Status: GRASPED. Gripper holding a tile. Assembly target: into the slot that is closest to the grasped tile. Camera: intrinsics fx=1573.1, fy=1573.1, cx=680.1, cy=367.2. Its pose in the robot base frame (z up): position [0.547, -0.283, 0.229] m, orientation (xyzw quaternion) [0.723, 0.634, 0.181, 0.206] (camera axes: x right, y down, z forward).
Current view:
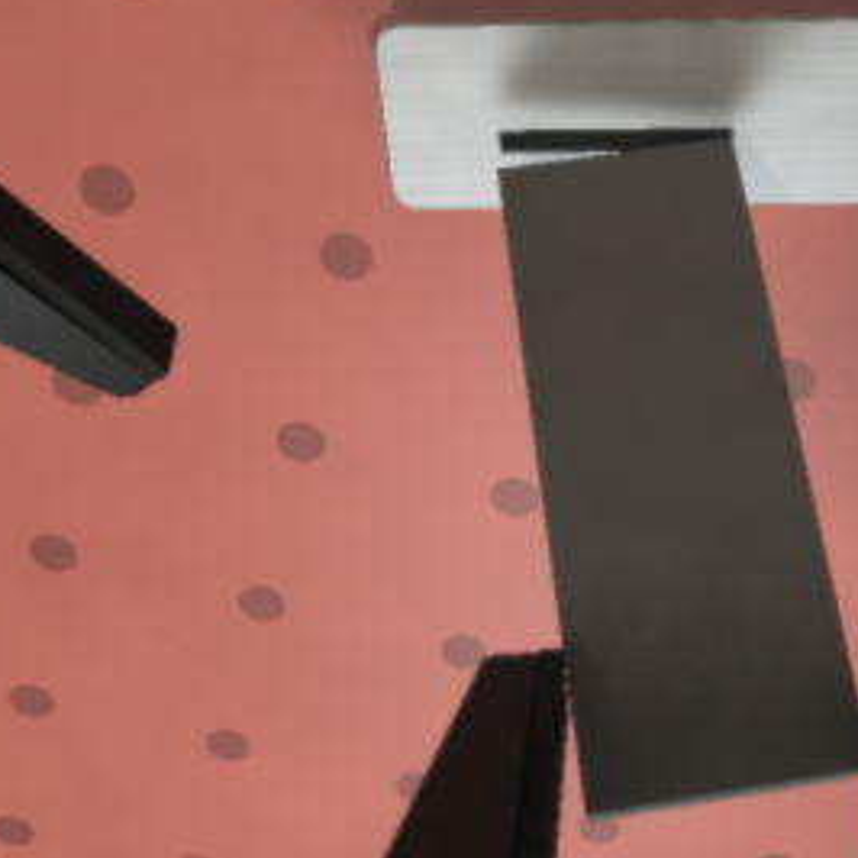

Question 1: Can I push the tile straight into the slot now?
Not yet. Swing the tile's back end 12° left and 29° towards the camera, pivoting on its leading end. Then push it straight in.
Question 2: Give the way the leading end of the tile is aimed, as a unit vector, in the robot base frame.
[-0.51, -0.10, -0.85]
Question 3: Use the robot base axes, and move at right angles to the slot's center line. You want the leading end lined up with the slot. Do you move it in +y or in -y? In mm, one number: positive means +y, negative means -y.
0
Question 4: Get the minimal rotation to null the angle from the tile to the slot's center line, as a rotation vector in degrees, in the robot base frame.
[6, -31, 0]
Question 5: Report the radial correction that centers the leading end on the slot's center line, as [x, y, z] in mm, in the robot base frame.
[0.1, -0.1, 0.0]
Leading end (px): (615, 158)
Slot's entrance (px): (616, 140)
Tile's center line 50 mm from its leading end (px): (708, 674)
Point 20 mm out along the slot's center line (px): (607, 236)
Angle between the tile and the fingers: 31°
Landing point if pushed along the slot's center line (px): (617, 139)
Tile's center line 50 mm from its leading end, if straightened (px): (588, 472)
